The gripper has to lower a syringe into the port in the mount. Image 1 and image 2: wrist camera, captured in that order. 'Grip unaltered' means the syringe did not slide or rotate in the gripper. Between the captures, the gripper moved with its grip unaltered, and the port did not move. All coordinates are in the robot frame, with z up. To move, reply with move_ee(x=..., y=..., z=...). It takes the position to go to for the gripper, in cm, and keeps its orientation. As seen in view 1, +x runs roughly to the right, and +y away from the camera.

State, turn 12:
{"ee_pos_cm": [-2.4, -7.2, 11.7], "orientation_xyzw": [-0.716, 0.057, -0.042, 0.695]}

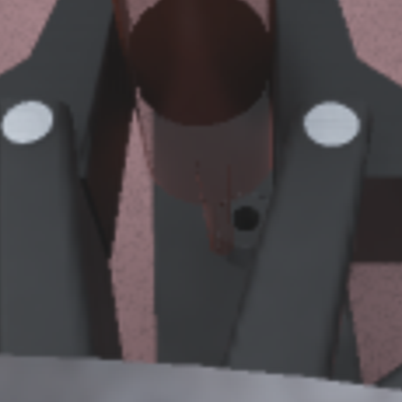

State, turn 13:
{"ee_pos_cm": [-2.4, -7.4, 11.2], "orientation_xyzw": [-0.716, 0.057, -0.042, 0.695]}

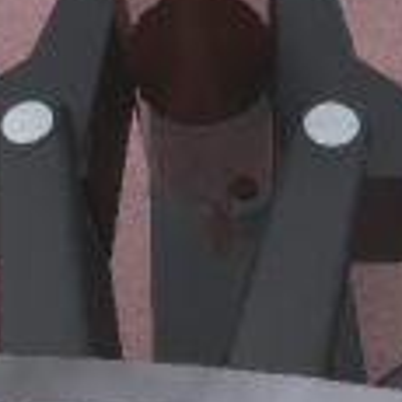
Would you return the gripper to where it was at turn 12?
move_ee(x=-2.4, y=-7.2, z=11.7)
